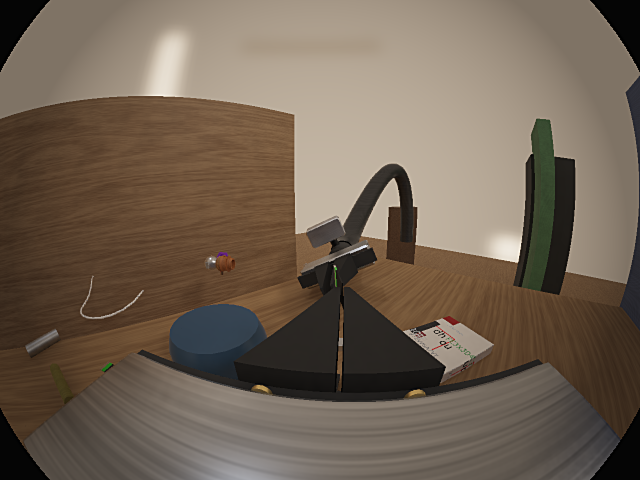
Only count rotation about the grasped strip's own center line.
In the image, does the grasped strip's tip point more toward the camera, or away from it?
away
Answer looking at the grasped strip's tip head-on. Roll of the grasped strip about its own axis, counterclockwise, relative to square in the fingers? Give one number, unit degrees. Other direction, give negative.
-4
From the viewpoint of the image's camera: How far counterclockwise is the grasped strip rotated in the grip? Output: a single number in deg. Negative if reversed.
4
